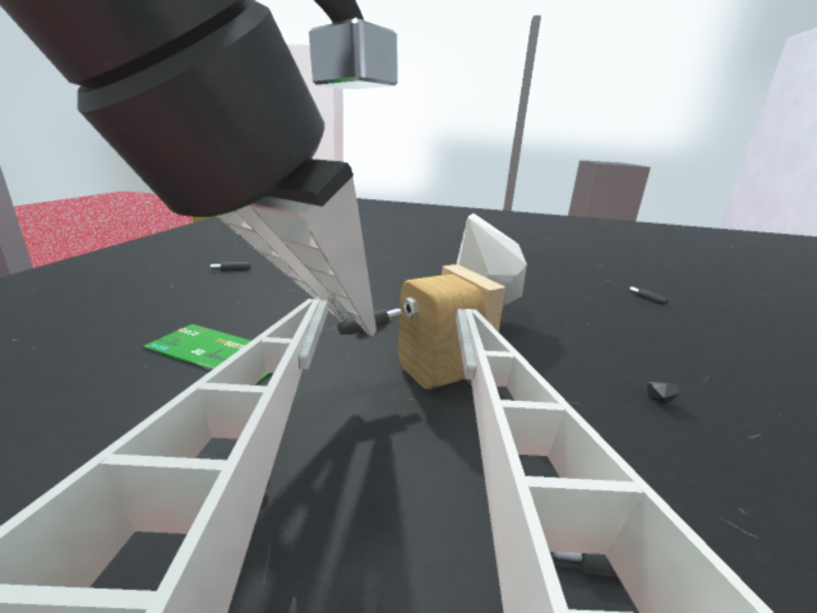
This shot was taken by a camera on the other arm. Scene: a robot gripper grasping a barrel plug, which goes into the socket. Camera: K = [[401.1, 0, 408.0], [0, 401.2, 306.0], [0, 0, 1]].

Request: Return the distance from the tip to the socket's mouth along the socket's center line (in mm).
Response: 1.7
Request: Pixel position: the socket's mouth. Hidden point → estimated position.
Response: (408, 308)
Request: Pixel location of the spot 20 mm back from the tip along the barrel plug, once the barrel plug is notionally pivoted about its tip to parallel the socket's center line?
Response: (372, 317)
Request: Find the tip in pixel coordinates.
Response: (400, 312)
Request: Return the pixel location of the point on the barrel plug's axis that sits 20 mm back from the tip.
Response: (372, 320)
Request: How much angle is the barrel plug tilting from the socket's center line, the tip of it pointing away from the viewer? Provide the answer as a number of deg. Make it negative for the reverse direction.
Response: -2.2
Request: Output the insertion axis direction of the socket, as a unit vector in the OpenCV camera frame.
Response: [0.87, -0.15, 0.48]
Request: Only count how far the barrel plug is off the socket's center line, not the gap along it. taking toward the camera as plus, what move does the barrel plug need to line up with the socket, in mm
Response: +8.1 mm
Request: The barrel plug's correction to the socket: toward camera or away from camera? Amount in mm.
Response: Toward camera, 8.1 mm.
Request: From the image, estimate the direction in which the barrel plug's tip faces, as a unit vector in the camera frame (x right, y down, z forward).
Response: [0.87, -0.23, 0.44]
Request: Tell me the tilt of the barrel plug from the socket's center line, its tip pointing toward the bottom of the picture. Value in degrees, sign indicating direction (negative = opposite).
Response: -4.5
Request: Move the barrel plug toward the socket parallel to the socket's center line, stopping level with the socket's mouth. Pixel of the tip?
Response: (403, 312)
